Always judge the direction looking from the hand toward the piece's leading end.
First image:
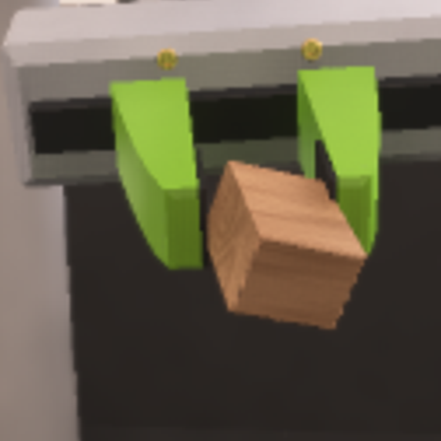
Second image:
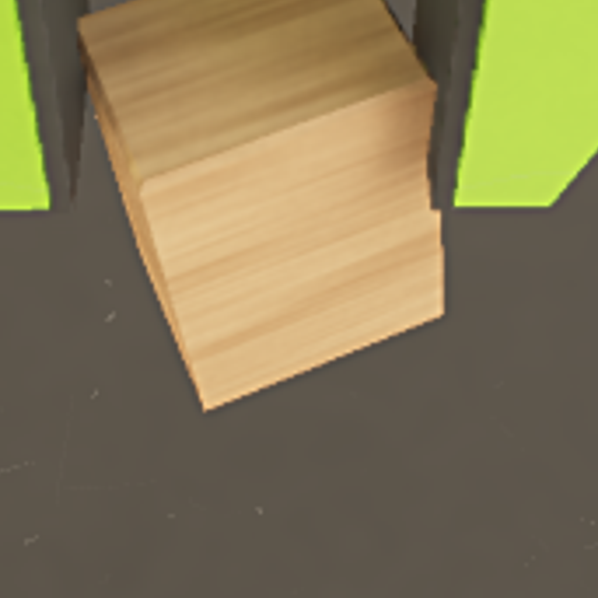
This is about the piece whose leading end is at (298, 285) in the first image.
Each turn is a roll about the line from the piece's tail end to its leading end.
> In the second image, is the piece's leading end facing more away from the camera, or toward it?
away
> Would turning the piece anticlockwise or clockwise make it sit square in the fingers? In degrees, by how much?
clockwise, 21°
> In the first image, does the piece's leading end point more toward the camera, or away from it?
toward
